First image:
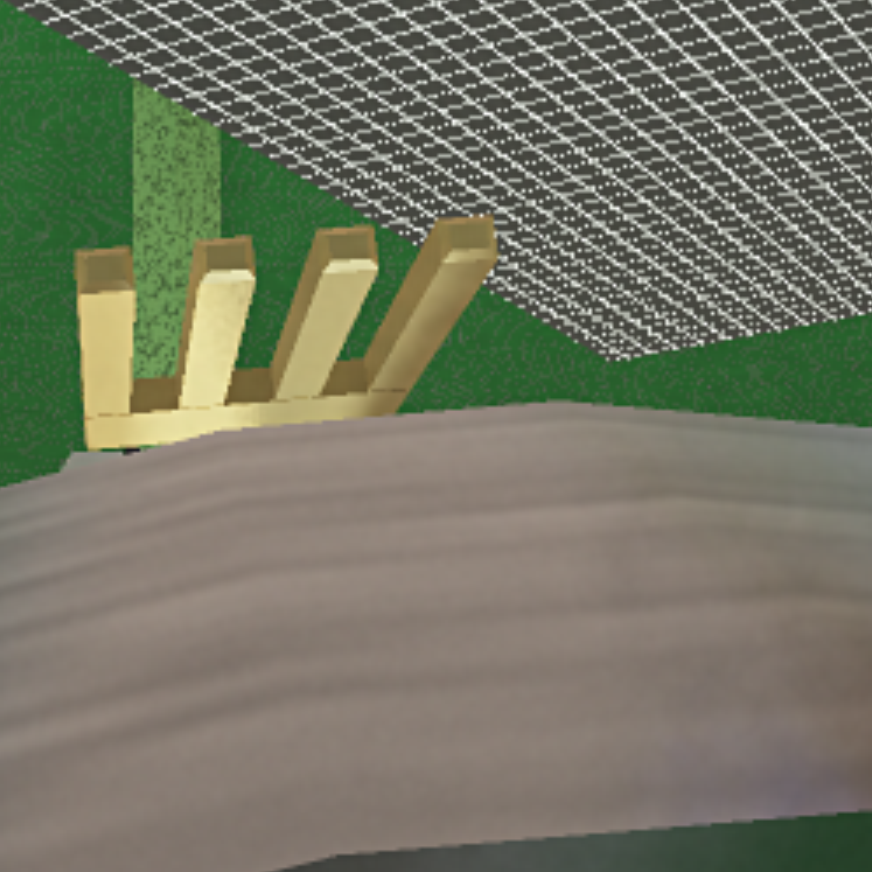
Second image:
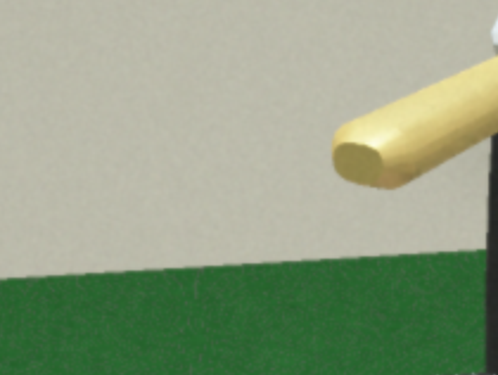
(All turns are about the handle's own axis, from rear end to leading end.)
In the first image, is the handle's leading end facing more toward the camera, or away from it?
away

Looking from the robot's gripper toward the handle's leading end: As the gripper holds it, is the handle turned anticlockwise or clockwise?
anticlockwise

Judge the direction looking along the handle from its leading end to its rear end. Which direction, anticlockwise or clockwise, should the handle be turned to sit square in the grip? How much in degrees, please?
anticlockwise, 5.2°

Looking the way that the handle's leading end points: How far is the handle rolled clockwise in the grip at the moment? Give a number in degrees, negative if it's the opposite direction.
-5.2

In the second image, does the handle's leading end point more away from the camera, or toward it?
toward
